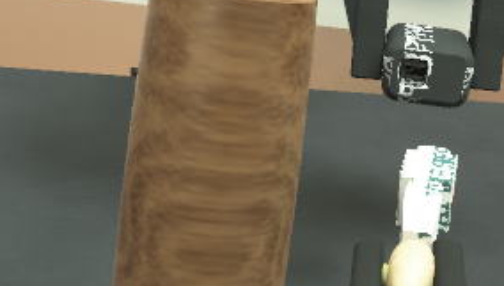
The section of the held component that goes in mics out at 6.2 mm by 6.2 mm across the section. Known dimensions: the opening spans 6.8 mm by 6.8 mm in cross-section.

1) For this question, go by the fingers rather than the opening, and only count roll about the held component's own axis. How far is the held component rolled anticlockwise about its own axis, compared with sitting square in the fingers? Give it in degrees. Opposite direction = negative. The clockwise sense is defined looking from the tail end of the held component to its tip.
-5
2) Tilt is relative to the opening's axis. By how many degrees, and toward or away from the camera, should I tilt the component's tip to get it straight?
3 degrees, away from the camera.
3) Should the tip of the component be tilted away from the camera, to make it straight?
Yes
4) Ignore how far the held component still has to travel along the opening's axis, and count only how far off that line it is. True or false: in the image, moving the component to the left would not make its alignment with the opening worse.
True
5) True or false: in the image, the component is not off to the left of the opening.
True
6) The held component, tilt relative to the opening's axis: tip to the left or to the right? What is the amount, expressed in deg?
right, 7°
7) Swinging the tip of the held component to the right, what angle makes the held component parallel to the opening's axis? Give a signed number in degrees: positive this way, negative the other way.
-7
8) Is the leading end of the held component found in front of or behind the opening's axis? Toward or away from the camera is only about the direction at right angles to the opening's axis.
behind
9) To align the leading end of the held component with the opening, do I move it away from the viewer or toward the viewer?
toward
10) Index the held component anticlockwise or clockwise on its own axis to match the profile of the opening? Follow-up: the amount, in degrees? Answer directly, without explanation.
clockwise, 3°
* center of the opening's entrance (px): (413, 73)
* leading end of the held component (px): (432, 160)
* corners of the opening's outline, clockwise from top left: (401, 57), (428, 61), (424, 87), (397, 84)
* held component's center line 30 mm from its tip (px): (416, 248)
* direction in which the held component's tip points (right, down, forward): [0.11, -0.50, 0.86]
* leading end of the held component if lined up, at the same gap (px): (417, 151)
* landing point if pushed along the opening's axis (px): (424, 80)
